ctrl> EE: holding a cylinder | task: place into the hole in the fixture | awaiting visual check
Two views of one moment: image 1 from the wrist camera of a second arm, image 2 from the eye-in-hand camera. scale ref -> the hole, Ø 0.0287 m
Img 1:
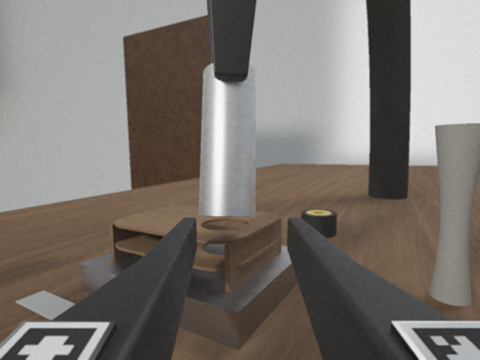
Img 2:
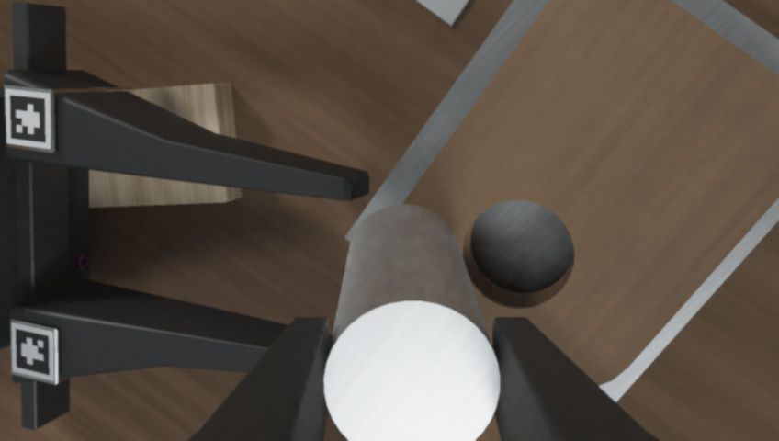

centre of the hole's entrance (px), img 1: (224, 223)
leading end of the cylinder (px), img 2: (404, 259)
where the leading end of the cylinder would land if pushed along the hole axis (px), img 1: (227, 237)
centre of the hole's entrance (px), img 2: (517, 255)
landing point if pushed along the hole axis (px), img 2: (413, 250)
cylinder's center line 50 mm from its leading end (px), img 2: (408, 328)
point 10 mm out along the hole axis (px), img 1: (224, 207)
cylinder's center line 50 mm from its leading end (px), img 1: (229, 121)
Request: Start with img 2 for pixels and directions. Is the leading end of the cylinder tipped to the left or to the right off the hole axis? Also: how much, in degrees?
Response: left, 13°
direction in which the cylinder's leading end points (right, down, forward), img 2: [0.00, -0.22, 0.98]
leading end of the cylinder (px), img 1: (227, 216)
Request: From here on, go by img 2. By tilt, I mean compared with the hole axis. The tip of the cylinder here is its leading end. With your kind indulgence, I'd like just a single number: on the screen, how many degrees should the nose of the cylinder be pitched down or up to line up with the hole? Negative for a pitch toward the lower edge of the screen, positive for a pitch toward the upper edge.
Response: -3°
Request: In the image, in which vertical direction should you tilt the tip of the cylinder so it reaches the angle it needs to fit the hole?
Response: Down
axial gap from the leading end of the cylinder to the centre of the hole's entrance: 11.0 mm
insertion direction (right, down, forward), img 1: [0.02, 0.99, 0.11]
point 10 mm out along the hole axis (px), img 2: (514, 263)
